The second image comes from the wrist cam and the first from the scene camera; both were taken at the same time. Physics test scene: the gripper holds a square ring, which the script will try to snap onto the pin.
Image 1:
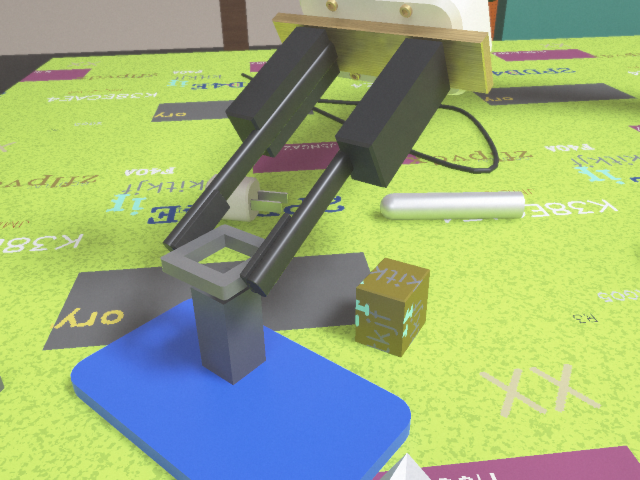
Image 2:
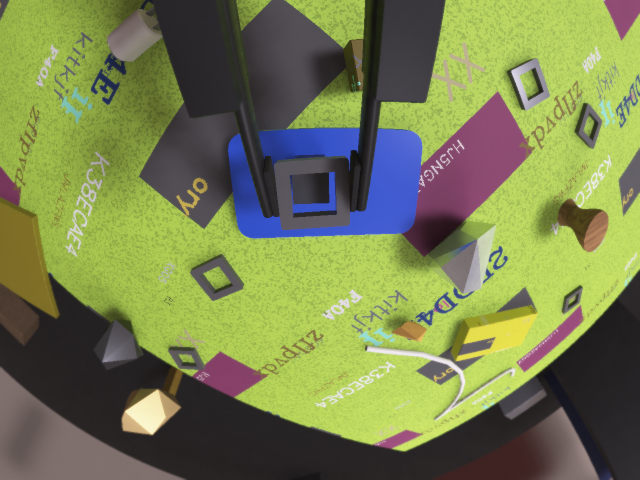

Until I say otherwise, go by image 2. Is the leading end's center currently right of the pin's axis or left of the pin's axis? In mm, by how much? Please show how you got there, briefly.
Leading end at (313, 191), pin at (310, 186)
Gap along the axis ≈ 8.1 mm
Pushed straight on, it lands at (312, 186)
Its miss has a component of 2.1 px right
Scale that way ≈ 2.14 px/mm
Offset = 2.1 / 2.14 = 1.0 mm
=> Right, 1.0 mm
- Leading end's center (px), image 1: (225, 266)
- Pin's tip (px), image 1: (225, 284)
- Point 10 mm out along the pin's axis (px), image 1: (222, 260)
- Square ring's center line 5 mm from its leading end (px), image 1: (223, 253)
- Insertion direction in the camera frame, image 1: [0.02, 0.87, 0.49]
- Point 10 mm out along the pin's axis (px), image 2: (311, 193)
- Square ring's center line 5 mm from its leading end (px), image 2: (313, 195)
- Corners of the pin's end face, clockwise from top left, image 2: (291, 169), (329, 168), (329, 203), (293, 204)
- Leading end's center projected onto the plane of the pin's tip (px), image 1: (227, 285)
